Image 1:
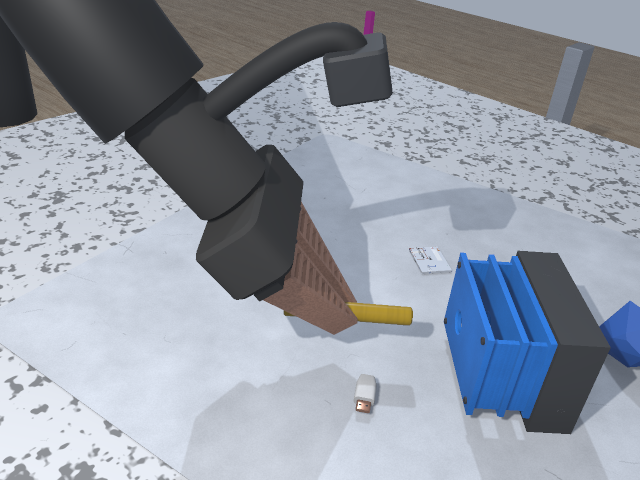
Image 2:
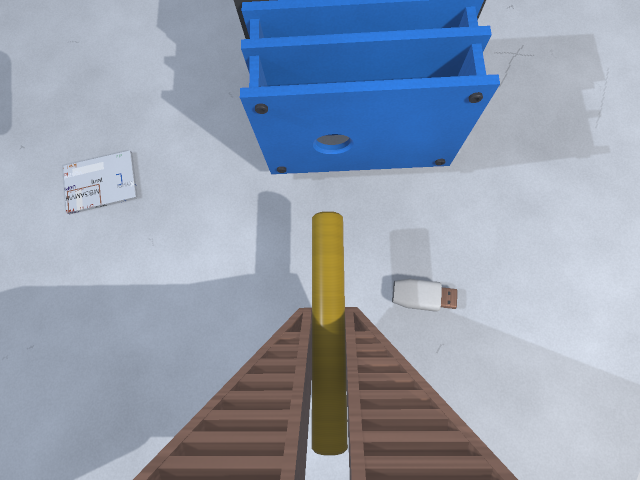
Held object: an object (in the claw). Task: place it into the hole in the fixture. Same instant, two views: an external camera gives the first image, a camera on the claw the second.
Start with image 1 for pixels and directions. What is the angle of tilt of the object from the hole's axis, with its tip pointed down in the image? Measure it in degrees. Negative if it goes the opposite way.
+1
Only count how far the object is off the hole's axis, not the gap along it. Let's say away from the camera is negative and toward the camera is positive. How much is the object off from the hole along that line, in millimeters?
-3 mm
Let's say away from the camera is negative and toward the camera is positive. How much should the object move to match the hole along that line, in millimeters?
+3 mm
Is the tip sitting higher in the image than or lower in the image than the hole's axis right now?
Higher
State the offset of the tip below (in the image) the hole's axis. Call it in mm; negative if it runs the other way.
-2
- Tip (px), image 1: (411, 316)
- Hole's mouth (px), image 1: (458, 321)
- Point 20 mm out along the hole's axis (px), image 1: (425, 319)
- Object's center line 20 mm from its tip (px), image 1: (378, 313)
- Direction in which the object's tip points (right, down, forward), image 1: [1.00, 0.08, 0.01]
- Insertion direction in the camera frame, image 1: [1.00, 0.06, 0.03]
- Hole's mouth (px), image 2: (333, 144)
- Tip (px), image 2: (327, 215)
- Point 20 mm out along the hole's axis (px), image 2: (335, 194)
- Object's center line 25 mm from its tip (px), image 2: (328, 284)
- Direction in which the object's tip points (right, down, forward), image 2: [-0.01, -0.97, 0.25]
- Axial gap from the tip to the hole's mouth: 28 mm
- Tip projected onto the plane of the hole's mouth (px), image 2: (324, 145)
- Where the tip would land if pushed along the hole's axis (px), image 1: (457, 319)
